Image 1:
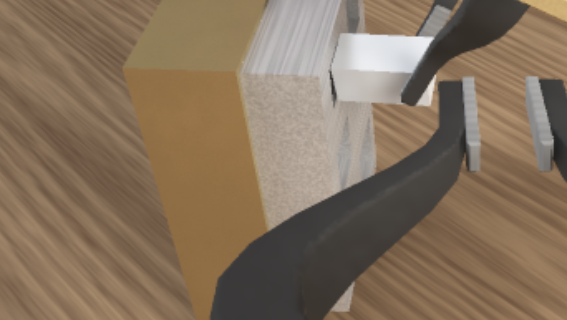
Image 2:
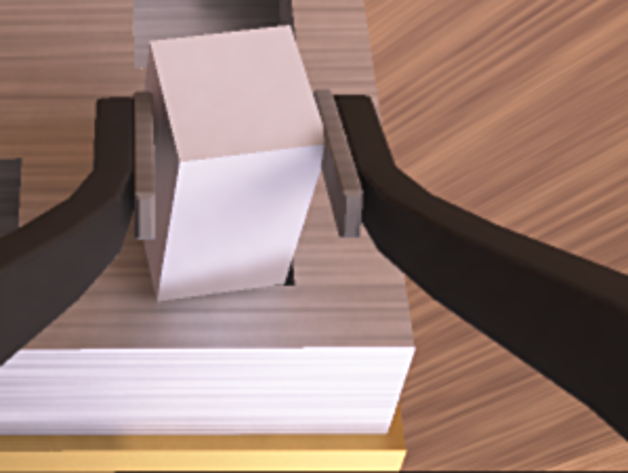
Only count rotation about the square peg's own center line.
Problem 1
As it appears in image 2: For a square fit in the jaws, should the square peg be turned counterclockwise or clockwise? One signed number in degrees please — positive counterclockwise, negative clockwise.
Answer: -10

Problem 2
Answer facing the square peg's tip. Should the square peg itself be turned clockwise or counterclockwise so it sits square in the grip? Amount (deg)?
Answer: 10 degrees counterclockwise
